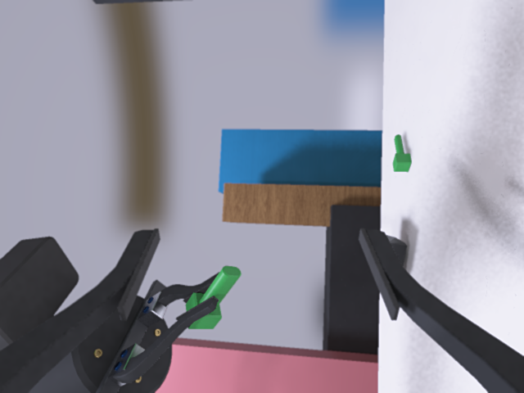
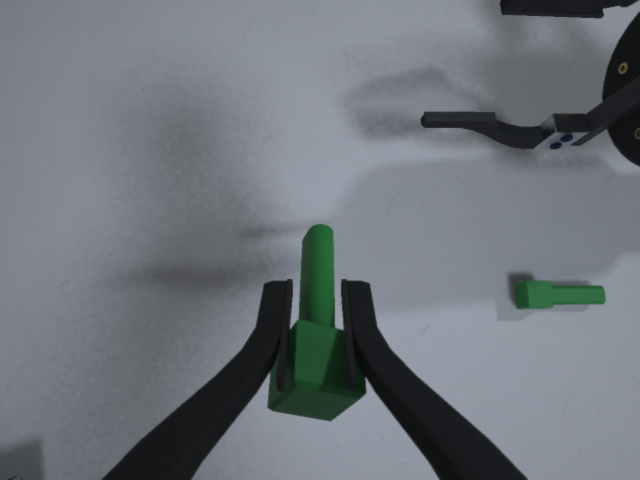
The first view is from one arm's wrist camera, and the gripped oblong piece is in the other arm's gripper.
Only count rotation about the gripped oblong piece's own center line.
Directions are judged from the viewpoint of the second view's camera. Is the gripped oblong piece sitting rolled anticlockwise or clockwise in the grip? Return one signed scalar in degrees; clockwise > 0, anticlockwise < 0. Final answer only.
24

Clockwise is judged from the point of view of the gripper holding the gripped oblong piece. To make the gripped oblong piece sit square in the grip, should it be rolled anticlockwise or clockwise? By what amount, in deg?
Anticlockwise, 24°

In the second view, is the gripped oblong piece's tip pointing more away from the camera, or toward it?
Away
